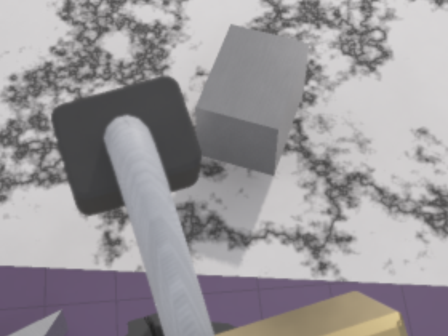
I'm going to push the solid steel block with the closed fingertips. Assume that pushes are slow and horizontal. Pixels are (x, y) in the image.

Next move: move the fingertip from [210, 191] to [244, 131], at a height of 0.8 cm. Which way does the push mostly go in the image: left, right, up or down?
up

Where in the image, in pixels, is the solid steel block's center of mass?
[252, 99]

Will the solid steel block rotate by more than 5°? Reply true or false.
false
